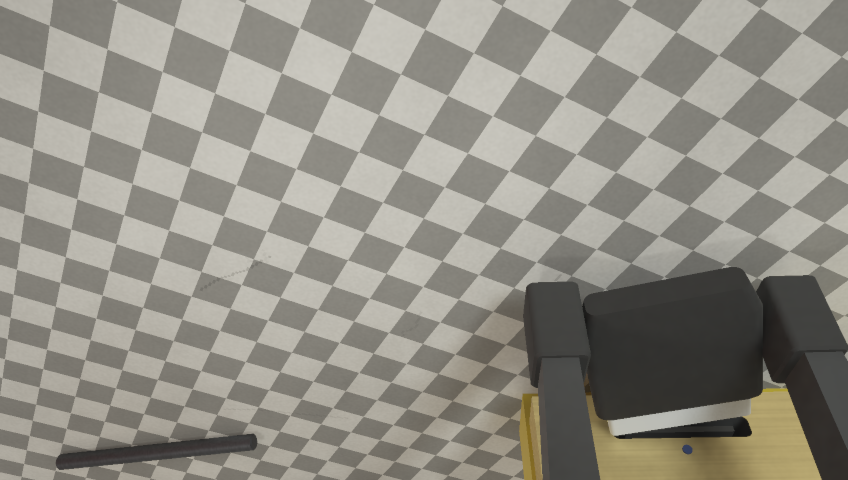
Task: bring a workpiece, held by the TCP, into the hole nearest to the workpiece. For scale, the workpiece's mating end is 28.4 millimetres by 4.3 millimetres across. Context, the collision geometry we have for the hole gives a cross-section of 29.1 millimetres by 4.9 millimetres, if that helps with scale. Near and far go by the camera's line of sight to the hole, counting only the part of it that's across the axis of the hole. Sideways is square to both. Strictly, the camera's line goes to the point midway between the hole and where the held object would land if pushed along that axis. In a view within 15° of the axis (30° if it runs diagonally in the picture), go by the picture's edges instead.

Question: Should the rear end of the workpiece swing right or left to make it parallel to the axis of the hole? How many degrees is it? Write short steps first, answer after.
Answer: Leading end at [677, 418]
30 mm back along its center line: [666, 313]
If it were straight, that would be at [712, 326]
The difference has a component of 47.5 px left
At about 5.93 px/mm, that's 47.5 / 5.93 = 8.0 mm
Its rear end leans asin(8.0 / 30) = 15° that way, so its leading end points right
Answer: 15 degrees right

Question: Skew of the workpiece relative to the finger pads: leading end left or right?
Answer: Right
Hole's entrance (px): [680, 427]
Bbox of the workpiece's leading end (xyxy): [607, 399, 752, 437]
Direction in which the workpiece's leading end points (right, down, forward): [0.28, 0.79, 0.55]
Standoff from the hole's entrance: 3.5 mm
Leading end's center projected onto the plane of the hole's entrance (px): [674, 427]
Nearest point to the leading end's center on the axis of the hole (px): [683, 418]
